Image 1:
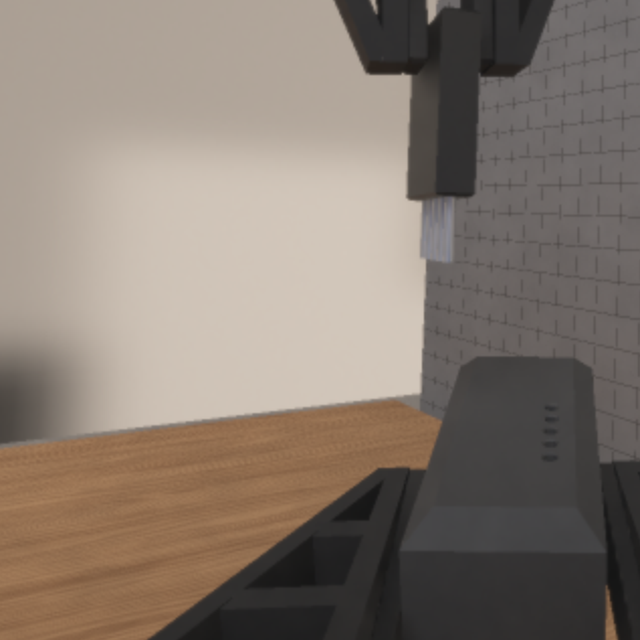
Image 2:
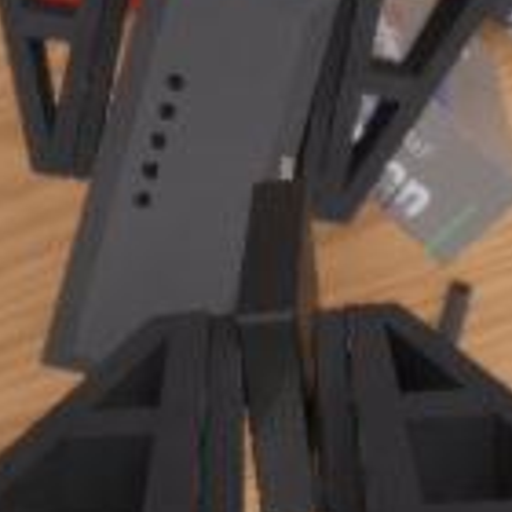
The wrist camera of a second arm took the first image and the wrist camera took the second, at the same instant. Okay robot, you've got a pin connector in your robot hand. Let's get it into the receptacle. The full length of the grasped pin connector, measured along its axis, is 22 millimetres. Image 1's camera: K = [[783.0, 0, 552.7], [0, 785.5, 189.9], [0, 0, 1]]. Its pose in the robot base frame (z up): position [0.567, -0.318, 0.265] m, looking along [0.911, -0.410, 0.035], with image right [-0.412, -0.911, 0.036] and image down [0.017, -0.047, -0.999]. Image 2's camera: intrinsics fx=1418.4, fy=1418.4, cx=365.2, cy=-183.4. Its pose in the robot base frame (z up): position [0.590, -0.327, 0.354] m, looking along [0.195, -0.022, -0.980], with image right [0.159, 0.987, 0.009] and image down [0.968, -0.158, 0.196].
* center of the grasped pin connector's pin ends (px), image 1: [435, 260]
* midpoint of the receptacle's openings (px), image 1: [550, 430]
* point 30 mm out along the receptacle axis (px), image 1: [550, 122]
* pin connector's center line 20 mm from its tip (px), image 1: [443, 48]
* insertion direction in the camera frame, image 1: [0.00, 0.98, 0.17]
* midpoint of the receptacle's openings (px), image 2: [158, 142]
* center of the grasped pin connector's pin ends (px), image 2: [294, 227]
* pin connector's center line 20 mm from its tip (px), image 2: [280, 401]
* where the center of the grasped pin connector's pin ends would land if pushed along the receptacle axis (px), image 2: [285, 167]
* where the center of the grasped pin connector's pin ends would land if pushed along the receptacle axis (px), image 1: [440, 431]
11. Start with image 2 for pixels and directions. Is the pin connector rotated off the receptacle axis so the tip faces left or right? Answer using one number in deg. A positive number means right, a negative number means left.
5
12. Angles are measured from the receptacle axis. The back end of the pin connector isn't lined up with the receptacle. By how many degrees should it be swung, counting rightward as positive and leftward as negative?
+5°
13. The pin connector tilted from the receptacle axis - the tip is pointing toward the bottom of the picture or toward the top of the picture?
up
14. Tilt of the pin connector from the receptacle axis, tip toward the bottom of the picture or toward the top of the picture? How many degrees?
up, 13 deg
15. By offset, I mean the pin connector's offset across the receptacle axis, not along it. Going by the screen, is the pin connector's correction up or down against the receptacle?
The correction is up on the screen.
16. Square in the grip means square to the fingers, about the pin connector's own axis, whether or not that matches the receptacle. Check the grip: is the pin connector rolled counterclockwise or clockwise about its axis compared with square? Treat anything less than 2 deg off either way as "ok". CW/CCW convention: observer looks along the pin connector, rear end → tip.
counterclockwise
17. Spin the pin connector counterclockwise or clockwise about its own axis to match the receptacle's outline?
clockwise
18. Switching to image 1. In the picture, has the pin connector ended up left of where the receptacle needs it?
Yes
